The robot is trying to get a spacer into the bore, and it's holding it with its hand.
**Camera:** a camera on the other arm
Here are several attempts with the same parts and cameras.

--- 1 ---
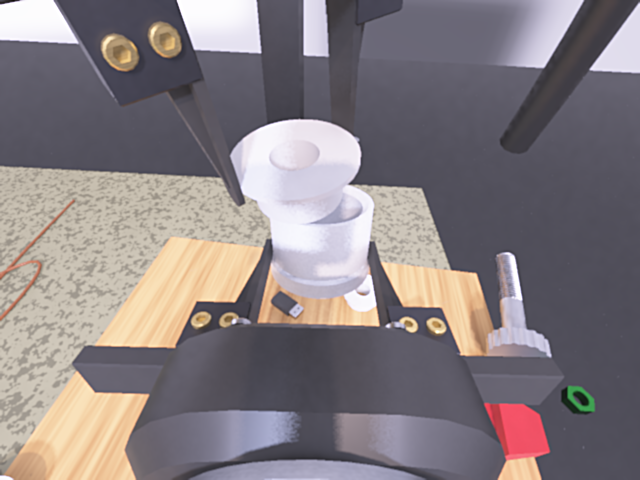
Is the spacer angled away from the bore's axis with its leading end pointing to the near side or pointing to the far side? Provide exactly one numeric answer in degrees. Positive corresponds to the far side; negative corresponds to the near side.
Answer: 19

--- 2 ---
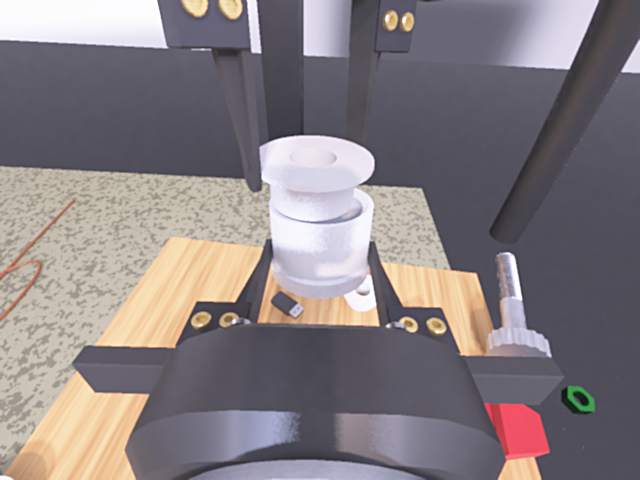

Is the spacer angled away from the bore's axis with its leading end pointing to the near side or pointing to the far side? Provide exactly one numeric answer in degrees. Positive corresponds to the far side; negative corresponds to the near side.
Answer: 6

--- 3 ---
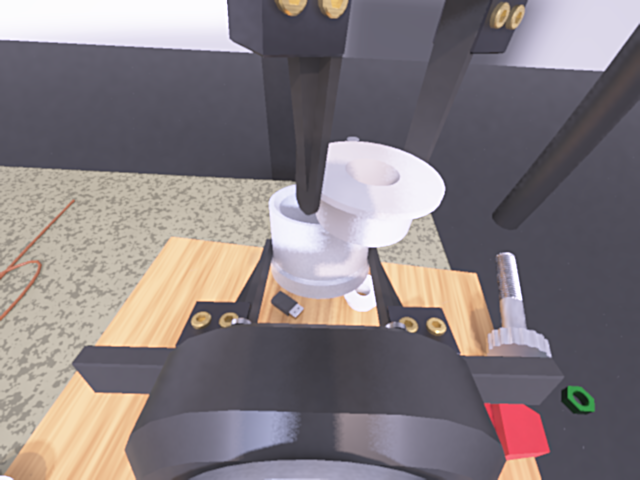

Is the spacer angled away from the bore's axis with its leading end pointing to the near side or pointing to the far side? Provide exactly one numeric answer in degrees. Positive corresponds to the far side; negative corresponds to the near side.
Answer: 8

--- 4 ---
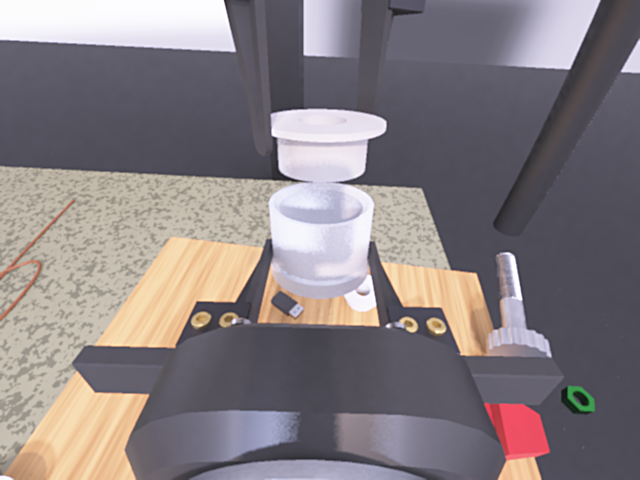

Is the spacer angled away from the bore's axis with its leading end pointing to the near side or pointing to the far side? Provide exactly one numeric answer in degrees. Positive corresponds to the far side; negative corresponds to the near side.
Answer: 0
